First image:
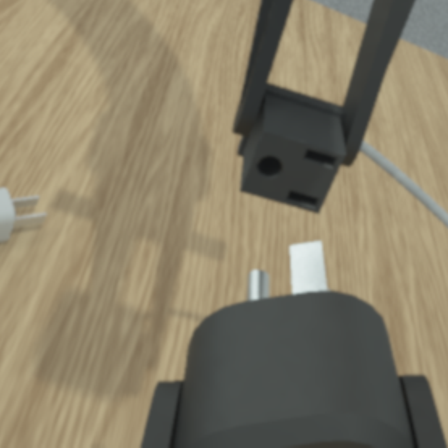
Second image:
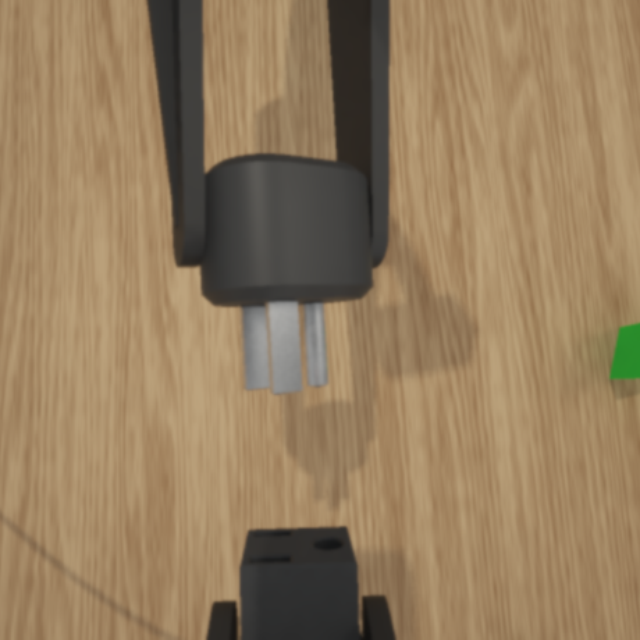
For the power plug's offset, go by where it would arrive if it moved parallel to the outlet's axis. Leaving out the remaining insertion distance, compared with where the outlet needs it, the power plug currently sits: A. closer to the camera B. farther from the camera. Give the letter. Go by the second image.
B

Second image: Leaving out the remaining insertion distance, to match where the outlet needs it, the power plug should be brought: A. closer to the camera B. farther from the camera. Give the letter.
A

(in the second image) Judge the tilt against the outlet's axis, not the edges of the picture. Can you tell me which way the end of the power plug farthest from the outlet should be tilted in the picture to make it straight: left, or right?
Right
